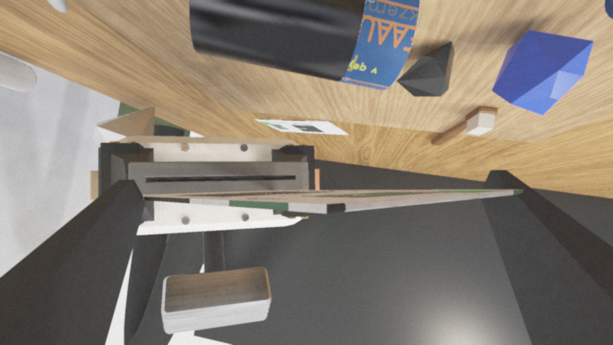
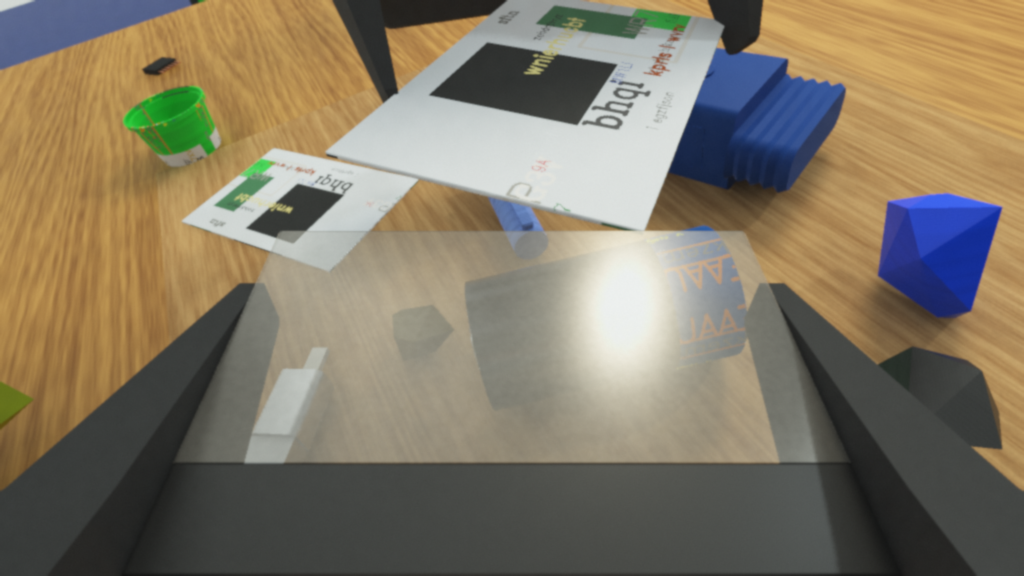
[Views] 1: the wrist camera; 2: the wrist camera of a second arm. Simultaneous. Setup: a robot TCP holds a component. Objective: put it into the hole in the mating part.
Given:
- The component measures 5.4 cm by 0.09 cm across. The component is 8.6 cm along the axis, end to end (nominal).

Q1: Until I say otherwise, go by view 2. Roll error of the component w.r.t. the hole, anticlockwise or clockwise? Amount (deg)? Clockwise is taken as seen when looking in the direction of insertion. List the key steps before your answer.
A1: Across its leading end, its midline runs from (332,156) to (633,231)
Matched to the hole, that would run from (332,156) to (633,231)
So it's rolled about 0°
Answer: 0°

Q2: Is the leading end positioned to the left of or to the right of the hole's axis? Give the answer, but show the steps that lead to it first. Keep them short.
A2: Leading end at (470,190), hole at (512,262)
Gap along the axis ≈ 10.5 mm
Pushed straight in, it lands at (467,233)
Its miss has a component of 46.1 px to the left
Scale that way ≈ 6.9 px/mm
Offset = 46.1 / 6.9 = 6.7 mm
Answer: Left

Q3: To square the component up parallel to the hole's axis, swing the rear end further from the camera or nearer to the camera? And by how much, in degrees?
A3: Further, 2°

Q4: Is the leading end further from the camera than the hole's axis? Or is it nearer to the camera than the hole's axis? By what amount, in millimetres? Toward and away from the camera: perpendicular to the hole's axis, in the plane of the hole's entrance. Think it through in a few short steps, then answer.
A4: Leading end at (470,190), hole at (512,262)
Gap along the axis ≈ 10.5 mm
Pushed straight in, it lands at (467,233)
Its miss has a component of 26.7 px nearer to the camera
Scale that way ≈ 5.22 px/mm
Offset = 26.7 / 5.22 = 5.1 mm
Answer: Nearer, 5.1 mm
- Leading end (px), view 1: (209,193)
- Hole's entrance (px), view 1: (225,178)
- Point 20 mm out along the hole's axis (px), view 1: (230,176)
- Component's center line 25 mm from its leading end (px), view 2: (529,116)
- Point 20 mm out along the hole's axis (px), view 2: (512,185)
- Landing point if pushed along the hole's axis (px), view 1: (208,193)

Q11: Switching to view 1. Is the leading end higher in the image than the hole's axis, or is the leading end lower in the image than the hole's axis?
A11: Lower

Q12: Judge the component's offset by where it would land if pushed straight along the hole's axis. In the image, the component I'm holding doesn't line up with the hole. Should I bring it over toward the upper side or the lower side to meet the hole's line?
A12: upper
